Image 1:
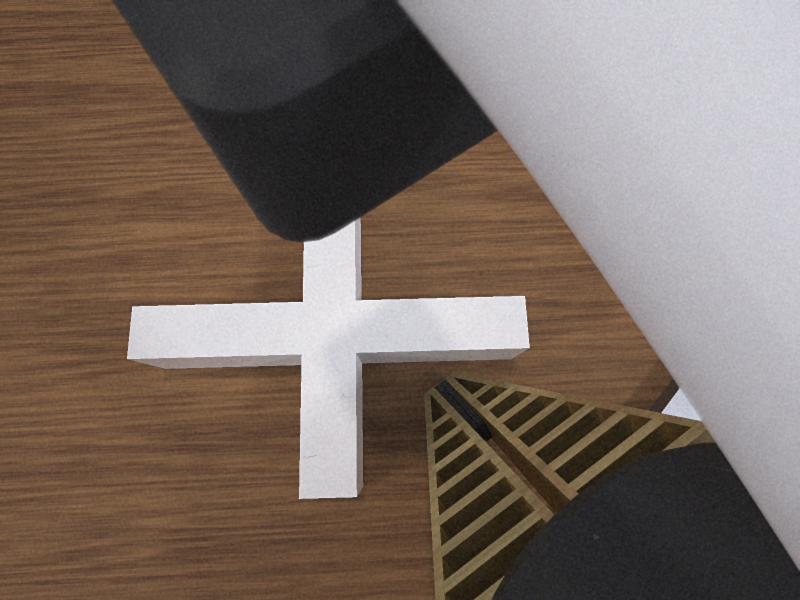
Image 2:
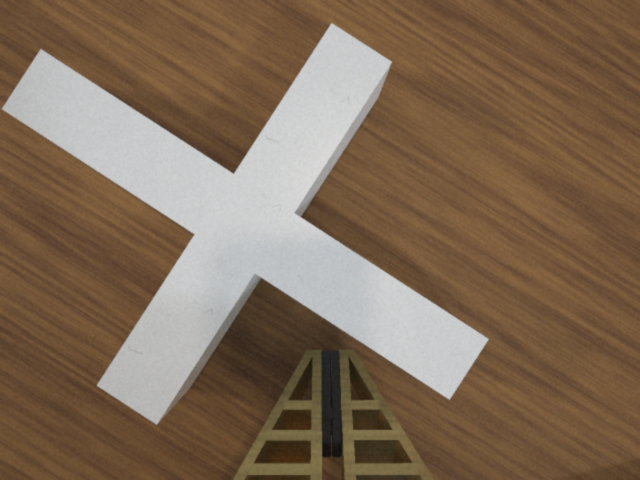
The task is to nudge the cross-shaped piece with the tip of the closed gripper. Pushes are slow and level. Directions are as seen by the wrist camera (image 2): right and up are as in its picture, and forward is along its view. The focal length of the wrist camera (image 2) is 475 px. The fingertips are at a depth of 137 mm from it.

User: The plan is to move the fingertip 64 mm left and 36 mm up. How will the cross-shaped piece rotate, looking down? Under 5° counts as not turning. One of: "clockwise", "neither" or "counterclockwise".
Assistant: clockwise
